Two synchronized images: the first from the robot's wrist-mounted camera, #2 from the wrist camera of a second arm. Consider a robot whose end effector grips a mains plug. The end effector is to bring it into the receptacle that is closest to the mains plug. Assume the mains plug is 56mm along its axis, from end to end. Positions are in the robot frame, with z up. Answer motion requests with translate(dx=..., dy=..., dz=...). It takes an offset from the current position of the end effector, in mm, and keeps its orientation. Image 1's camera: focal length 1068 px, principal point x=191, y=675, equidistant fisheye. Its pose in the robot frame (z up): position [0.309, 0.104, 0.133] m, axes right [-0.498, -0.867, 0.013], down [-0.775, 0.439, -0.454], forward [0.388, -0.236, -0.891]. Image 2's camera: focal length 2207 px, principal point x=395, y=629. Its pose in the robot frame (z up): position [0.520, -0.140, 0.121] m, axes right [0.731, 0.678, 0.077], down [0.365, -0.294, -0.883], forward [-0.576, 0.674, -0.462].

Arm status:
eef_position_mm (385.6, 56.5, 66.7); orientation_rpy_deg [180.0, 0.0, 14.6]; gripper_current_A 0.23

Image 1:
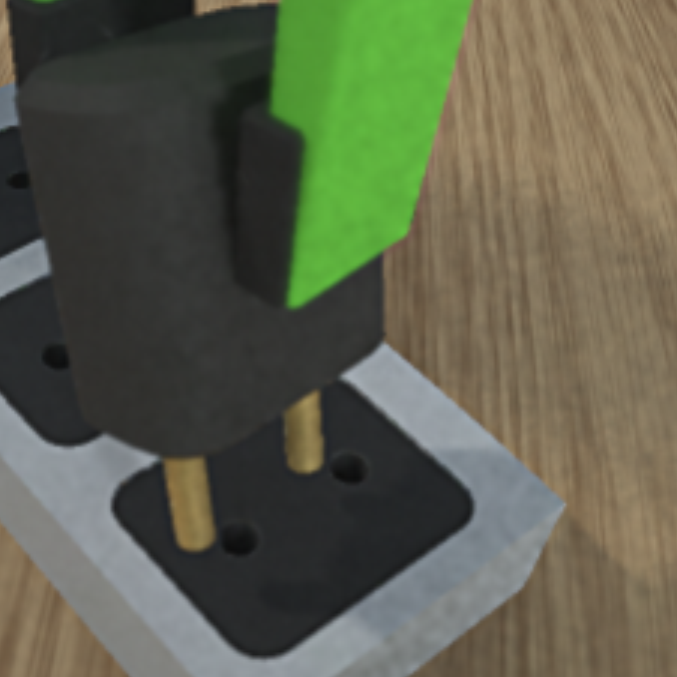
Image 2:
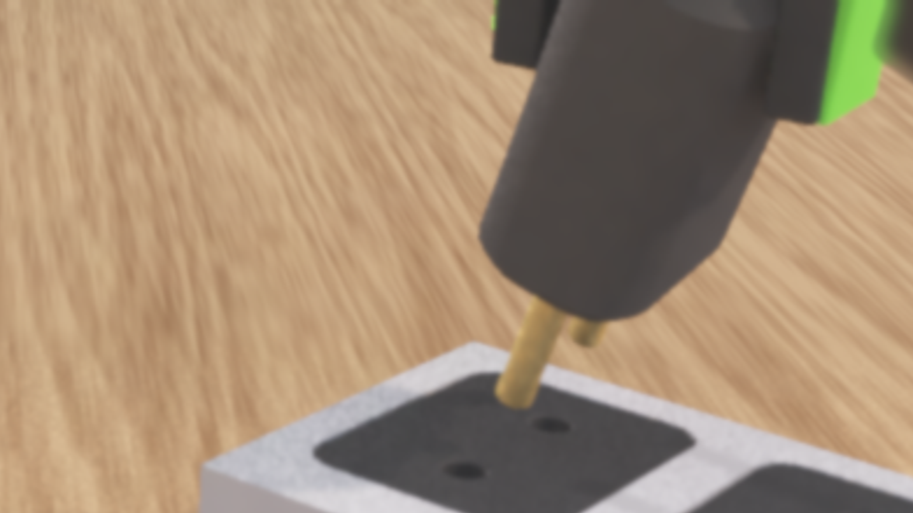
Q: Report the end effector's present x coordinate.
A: 385.6 mm
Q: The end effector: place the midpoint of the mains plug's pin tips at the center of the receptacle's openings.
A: translate(dx=1.6, dy=-8.1, dz=-7.2)
